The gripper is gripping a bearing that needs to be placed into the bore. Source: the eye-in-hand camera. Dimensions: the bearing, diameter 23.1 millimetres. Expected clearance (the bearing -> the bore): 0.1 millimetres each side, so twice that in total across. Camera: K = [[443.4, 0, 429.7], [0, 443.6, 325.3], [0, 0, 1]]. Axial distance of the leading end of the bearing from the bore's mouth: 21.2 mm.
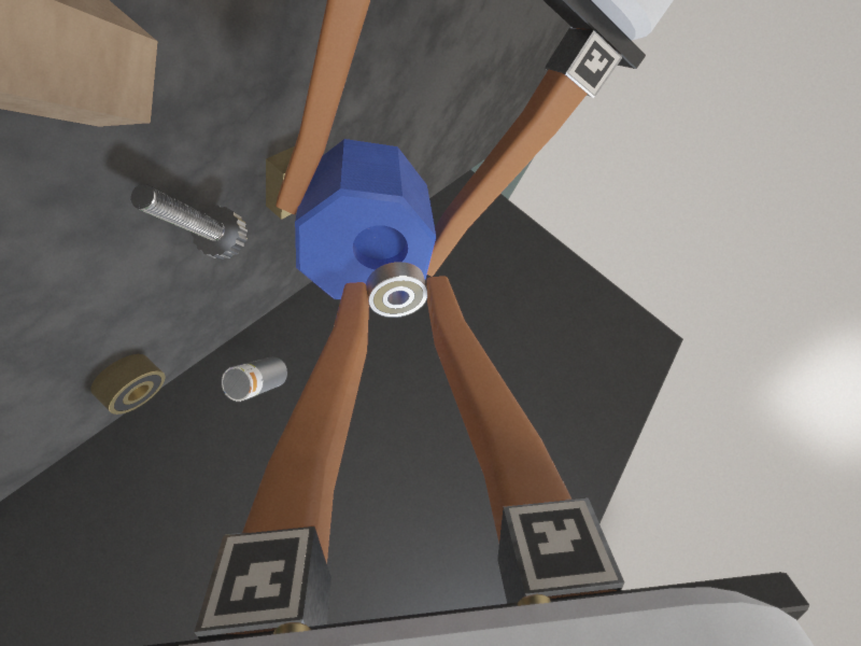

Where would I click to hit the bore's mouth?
(380, 248)

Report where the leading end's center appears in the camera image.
(395, 283)

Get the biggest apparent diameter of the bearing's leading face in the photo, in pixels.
59 px

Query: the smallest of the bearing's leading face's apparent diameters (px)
39 px

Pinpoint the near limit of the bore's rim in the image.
(379, 225)

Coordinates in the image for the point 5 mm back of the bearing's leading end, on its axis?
(397, 292)

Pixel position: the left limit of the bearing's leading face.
(365, 287)

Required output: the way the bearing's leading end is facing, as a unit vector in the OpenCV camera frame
[-0.21, -0.79, 0.58]

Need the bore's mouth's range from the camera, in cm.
19.2 cm

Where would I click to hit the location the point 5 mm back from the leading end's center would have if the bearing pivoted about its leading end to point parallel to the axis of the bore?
(395, 291)

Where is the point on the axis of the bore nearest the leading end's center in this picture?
(381, 282)

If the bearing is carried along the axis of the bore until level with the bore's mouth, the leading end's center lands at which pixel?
(393, 250)

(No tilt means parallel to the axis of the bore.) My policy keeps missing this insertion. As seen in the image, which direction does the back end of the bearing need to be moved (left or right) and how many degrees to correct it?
Left, 7 degrees

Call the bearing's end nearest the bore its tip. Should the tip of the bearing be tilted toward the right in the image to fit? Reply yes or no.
yes

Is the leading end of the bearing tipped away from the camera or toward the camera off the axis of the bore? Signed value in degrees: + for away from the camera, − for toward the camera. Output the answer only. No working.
-6

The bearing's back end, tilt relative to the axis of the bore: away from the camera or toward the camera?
away
